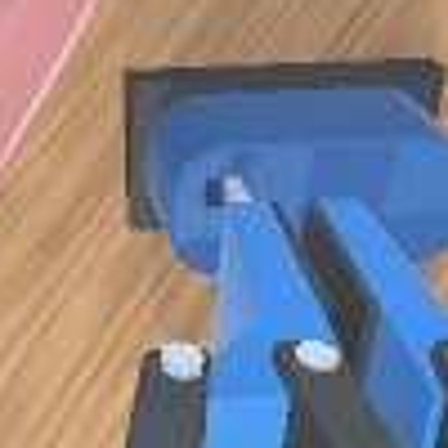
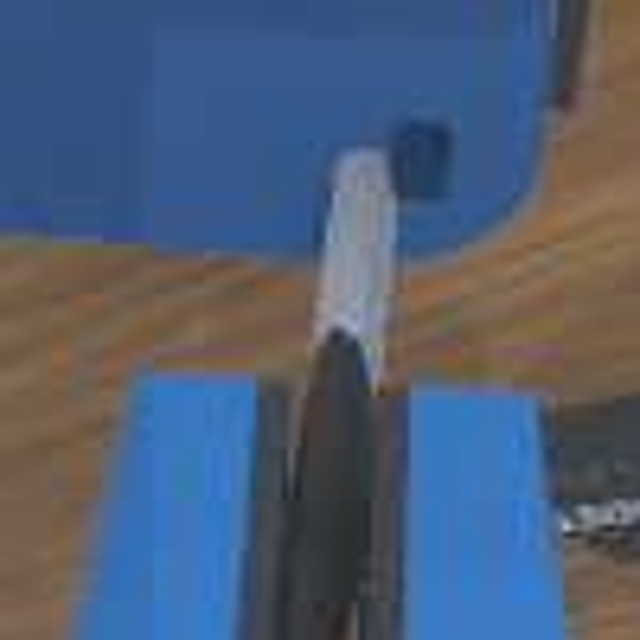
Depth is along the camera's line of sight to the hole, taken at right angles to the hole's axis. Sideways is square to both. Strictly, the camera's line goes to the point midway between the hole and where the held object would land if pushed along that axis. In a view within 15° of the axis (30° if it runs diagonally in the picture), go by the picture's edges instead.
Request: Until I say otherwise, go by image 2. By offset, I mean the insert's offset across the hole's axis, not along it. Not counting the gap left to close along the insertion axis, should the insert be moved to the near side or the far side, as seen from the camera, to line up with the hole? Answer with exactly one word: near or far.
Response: near

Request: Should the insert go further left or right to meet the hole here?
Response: right

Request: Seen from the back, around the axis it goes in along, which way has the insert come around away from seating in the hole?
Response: Counterclockwise

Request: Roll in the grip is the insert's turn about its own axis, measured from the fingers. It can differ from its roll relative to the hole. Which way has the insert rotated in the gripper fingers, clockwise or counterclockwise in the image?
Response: Counterclockwise

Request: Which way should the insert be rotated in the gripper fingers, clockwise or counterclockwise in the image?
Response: Clockwise
